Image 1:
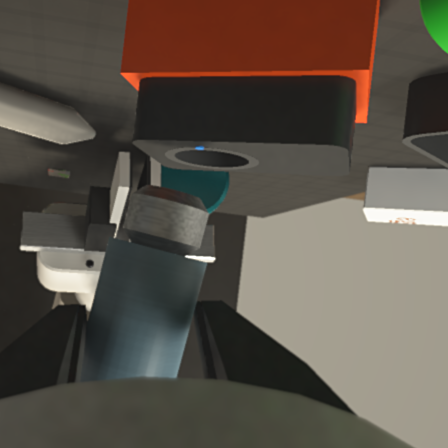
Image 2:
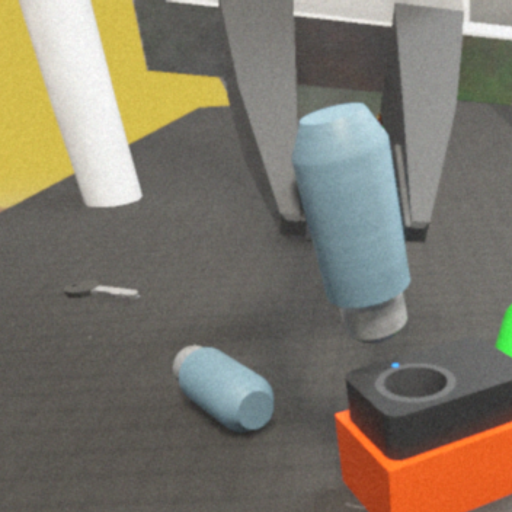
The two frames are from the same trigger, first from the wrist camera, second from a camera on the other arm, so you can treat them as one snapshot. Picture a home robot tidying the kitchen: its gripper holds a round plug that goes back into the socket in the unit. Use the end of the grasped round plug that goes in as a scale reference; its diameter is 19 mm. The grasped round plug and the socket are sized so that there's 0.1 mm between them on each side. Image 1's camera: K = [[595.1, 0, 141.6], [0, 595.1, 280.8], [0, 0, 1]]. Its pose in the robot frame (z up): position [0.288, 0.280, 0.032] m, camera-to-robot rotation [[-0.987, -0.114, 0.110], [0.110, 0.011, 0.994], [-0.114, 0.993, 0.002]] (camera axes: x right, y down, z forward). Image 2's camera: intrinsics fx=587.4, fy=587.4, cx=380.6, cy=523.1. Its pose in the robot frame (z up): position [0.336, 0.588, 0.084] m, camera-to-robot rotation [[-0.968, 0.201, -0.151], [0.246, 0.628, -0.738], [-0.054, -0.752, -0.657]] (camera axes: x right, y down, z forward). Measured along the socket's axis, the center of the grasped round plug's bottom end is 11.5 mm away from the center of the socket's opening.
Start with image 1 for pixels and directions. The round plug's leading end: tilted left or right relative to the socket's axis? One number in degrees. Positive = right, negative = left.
+8

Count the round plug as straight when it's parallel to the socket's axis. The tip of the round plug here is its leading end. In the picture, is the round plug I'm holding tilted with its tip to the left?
No

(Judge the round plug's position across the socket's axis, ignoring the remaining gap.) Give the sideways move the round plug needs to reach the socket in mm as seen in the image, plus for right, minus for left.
+8 mm

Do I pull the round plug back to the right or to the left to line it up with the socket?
right

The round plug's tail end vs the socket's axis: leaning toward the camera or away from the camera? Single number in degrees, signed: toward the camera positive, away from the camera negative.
-3

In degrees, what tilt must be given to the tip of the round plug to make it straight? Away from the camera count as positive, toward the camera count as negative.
+3°

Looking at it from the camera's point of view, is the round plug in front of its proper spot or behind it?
front

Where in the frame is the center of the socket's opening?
(211, 158)

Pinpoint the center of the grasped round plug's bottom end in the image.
(173, 192)

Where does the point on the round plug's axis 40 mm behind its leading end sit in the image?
(130, 353)

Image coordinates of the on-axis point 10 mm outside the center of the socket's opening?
(207, 197)

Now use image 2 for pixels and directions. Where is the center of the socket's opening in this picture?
(415, 381)

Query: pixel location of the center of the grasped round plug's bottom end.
(377, 331)

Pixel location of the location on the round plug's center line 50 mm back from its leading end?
(338, 142)

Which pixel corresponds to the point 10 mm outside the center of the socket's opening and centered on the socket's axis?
(414, 350)

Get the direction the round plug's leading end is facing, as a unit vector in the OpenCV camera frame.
[0.19, 0.69, 0.70]

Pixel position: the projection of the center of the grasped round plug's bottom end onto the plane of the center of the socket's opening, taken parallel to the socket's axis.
(379, 367)

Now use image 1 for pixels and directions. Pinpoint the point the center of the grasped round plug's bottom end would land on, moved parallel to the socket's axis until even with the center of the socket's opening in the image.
(178, 144)

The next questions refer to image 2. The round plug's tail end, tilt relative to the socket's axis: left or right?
Left
